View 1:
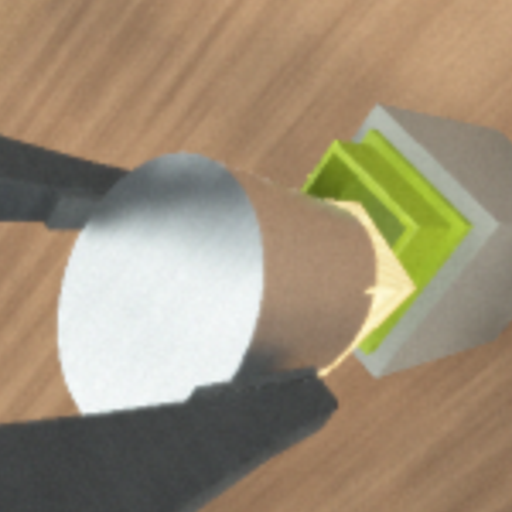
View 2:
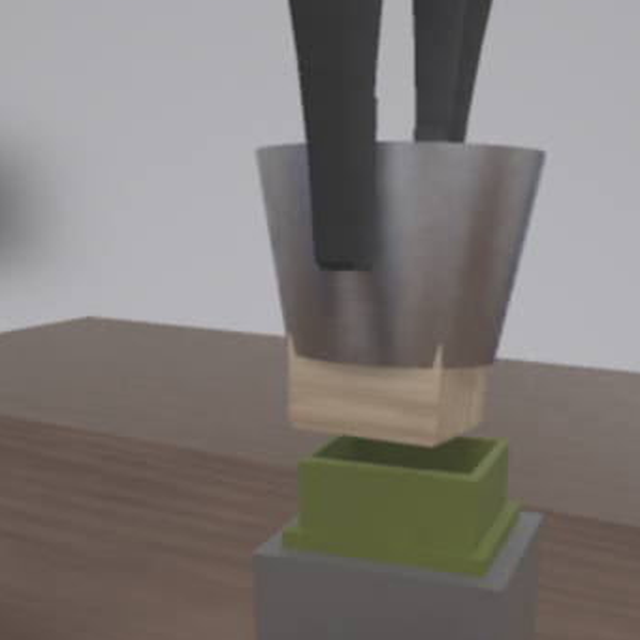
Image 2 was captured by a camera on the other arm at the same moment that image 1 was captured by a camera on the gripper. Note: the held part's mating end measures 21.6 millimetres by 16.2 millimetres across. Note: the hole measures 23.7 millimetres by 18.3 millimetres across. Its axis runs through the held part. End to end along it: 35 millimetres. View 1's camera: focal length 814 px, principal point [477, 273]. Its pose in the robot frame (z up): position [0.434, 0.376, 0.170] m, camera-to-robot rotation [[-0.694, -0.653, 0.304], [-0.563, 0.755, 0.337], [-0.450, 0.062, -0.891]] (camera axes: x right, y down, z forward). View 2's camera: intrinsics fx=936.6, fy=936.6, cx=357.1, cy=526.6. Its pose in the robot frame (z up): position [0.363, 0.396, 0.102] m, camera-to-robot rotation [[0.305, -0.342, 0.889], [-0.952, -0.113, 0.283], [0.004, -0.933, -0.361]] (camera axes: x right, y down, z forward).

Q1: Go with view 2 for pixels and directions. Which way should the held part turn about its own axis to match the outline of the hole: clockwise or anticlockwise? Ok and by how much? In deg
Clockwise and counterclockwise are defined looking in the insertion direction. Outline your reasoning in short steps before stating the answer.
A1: Across its tip, its midline runs from [322, 419] to [456, 436]
Matched to the hole, that would run from [317, 420] to [459, 434]
So it's rolled about 8° clockwise
Answer: 8° anticlockwise
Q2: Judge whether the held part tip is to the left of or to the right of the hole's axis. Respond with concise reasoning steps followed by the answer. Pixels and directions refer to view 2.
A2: Tip at [386, 427], hole at [407, 448]
Gap along the axis ≈ 5.7 mm
Pushed straight in, it lands at [386, 467]
Its miss has a component of 21.0 px to the left
Scale that way ≈ 6.93 px/mm
Offset = 21.0 / 6.93 = 3.0 mm
Answer: Left
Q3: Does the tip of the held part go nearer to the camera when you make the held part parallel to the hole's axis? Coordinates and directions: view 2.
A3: No
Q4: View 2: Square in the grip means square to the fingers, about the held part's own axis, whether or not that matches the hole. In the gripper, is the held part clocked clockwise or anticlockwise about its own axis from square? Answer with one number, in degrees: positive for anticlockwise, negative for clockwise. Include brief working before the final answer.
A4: Across its tip, its midline runs from [322, 419] to [456, 436]
Square in the fingers, that would run from [317, 420] to [459, 434]
So it's rolled about 8° clockwise
Answer: -8
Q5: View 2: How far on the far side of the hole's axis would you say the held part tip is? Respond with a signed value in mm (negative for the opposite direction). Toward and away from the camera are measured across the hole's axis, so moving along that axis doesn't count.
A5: -9.4
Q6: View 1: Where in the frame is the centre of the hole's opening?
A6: [329, 244]
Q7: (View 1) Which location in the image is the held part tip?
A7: [346, 290]
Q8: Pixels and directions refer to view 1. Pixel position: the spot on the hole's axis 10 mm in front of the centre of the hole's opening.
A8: [289, 247]
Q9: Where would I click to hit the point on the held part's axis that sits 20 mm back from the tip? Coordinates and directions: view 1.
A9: [249, 295]
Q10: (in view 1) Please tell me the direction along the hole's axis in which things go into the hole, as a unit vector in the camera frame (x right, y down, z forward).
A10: [0.45, -0.06, 0.89]
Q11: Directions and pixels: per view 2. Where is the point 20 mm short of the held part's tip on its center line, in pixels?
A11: [392, 277]
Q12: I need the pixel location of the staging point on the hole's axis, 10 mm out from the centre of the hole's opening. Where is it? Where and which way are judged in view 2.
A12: [409, 382]
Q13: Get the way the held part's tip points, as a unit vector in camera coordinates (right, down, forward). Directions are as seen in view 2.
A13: [-0.03, 0.95, 0.30]
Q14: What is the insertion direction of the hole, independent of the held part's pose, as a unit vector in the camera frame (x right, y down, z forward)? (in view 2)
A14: [0.00, 0.93, 0.36]
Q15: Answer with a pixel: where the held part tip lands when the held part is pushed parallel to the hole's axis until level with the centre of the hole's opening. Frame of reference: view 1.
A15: [367, 287]
